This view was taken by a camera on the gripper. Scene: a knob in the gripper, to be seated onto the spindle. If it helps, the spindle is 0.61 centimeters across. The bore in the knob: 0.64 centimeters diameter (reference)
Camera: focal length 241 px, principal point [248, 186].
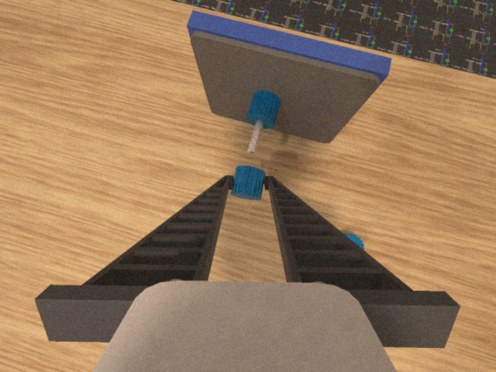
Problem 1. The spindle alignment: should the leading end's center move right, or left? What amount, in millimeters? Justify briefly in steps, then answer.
Leading end at [250, 170], spindle at [250, 153]
Gap along the axis ≈ 12.2 mm
Pushed straight on, it lands at [255, 155]
Its miss has a component of 5.0 px right
Scale that way ≈ 1.36 px/mm
Offset = 5.0 / 1.36 = 3.7 mm
Answer: 3.7 mm left
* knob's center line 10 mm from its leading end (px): [248, 183]
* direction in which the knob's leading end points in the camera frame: [0.19, -0.96, 0.20]
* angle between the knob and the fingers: 60°
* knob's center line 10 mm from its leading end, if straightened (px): [247, 183]
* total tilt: 5°
